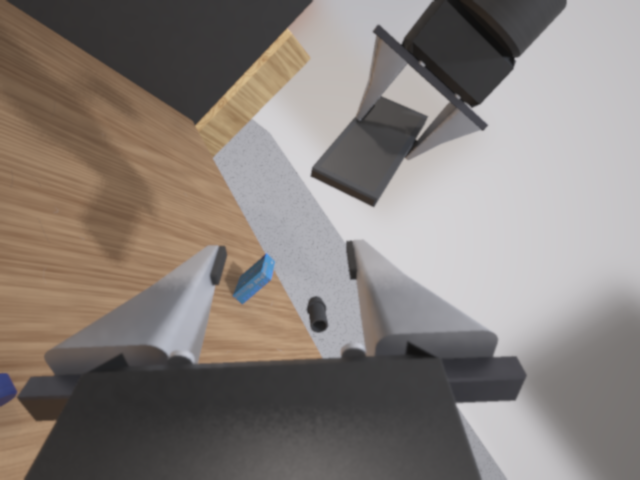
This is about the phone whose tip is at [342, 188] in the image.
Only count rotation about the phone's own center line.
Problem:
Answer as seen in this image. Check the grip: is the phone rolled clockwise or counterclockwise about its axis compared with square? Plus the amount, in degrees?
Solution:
25° counterclockwise
